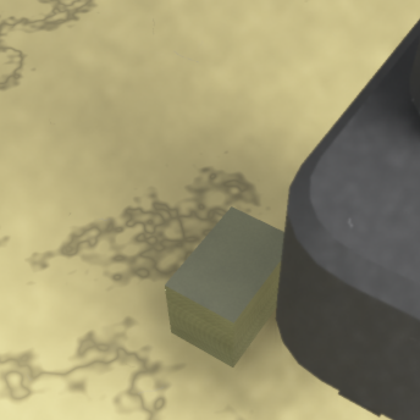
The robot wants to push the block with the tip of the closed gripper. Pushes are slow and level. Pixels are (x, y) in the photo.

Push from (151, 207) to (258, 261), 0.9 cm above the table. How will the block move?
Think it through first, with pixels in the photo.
In the photo, it goes mostly right.
The center of mass is at (232, 286). Projected to the push's height, it's at (232, 296).
The push's line passes above the center of mass.
Pushing right, above the center of mass, turns it clockwise.
Answer: It slides, and turns clockwise by about 35° (seen from above).
